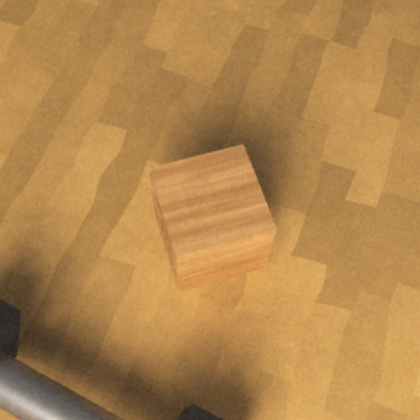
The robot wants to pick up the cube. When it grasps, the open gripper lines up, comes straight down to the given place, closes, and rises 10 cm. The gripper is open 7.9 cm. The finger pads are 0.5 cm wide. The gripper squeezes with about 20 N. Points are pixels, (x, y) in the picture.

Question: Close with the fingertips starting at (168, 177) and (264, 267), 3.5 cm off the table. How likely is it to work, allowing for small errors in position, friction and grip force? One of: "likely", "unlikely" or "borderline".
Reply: borderline
